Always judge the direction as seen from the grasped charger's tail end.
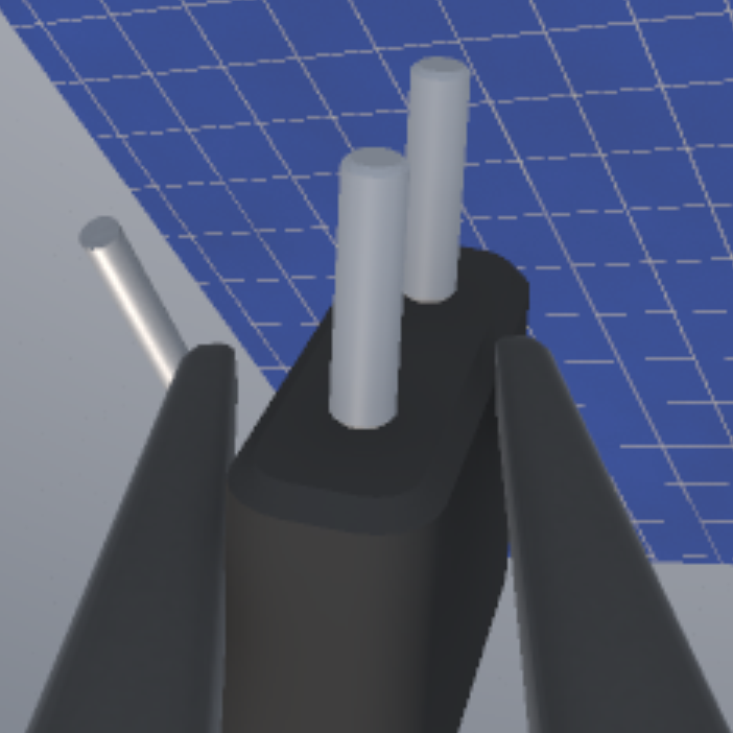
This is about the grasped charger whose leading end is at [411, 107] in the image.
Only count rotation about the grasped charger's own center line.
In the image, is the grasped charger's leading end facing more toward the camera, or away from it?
Toward
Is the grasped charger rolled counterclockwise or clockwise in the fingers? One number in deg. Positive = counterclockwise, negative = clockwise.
15.3
